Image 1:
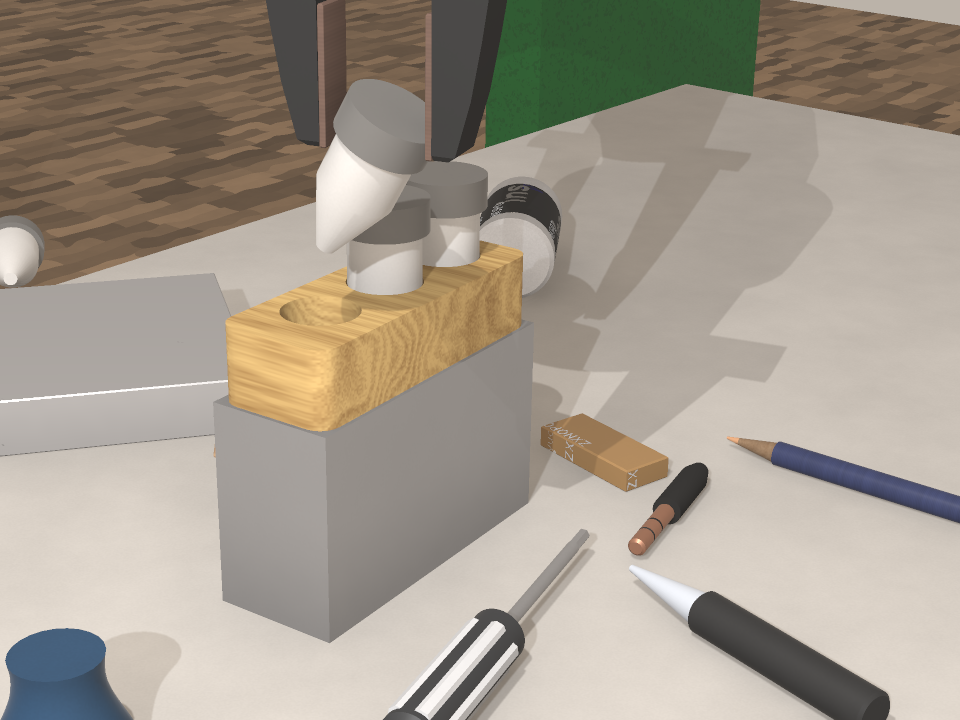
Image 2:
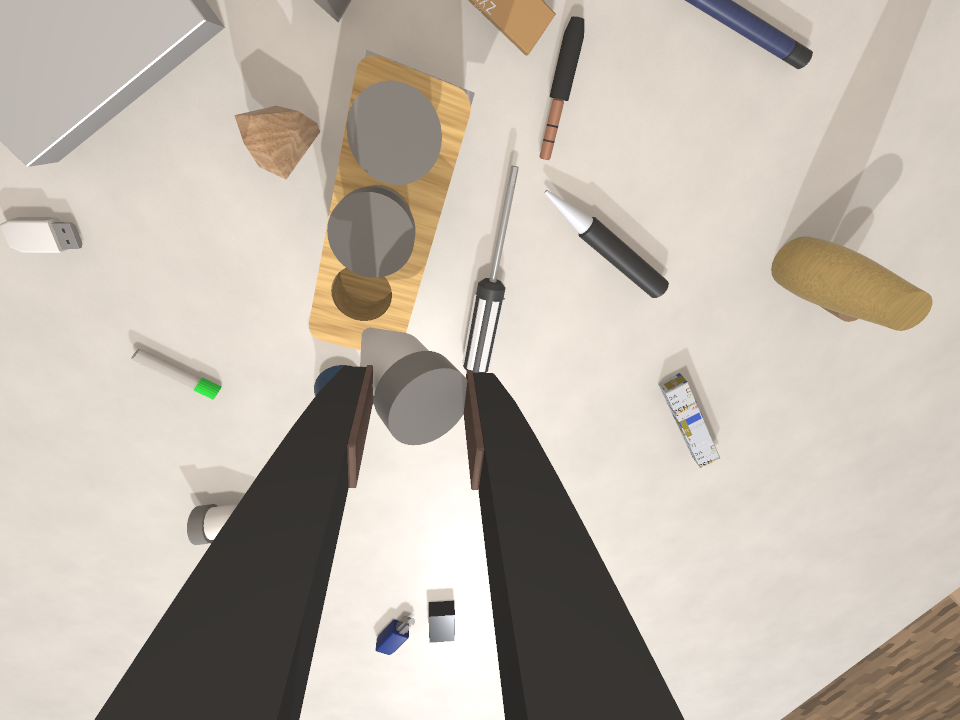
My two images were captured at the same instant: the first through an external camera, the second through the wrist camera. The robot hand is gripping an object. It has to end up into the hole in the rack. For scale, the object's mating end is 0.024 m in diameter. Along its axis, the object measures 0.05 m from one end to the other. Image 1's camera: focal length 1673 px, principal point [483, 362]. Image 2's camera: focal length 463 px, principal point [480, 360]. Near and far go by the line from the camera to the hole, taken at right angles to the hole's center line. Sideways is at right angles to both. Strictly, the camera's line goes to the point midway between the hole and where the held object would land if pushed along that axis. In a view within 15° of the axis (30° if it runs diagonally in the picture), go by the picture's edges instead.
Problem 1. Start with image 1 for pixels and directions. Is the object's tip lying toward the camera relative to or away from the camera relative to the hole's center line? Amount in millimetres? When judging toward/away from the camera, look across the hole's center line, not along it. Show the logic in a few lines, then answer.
Image 1: tip at [325, 246], hole at [320, 310]
Image 2: tip at [368, 334], hole at [361, 293]
Let g be the gap along the axis, d the offset away from image 1's camera, and s the offset to the right in image 1
s ≈ 1.8 mm
In image 1 it looks 18.7 mm out along the axis: 0.93 g + 0.36 d = 18.7
In image 2 it looks 13.7 mm out along the axis: 0.38 g - 0.65 d - 0.66 s = 13.7
Solving: g = 23.6 mm, d = -9.1 mm
Answer: 9.1 mm toward

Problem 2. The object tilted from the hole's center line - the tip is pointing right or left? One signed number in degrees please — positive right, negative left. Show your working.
Tip at [325, 246]
50 mm back along its center line: [396, 111]
If it were straight, that would be at [322, 78]
The difference has a component of 73.0 px right
At about 3.59 px/mm, that's 73.0 / 3.59 = 20.3 mm
Its back end leans asin(20.3 / 50) = 24° that way, so its tip points left
Answer: -24

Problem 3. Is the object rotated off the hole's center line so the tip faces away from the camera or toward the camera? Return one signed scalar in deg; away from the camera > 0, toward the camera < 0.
+17

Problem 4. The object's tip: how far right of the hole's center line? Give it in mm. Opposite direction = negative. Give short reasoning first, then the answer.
Tip at [325, 246], hole at [320, 310]
Gap along the axis ≈ 23.5 mm
Pushed straight in, it lands at [326, 321]
Its miss has a component of 5.9 px right
Scale that way ≈ 3.34 px/mm
Offset = 5.9 / 3.34 = 1.8 mm
Answer: +1.8
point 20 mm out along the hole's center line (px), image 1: [319, 248]
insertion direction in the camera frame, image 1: [-0.02, 0.92, 0.39]
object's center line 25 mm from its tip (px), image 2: [396, 367]
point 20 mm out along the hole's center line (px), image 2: [354, 312]
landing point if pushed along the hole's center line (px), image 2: [375, 310]

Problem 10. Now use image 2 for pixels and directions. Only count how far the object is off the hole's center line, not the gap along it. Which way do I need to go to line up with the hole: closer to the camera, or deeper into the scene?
Closer to the camera.

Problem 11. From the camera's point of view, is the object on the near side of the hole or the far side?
The far side.
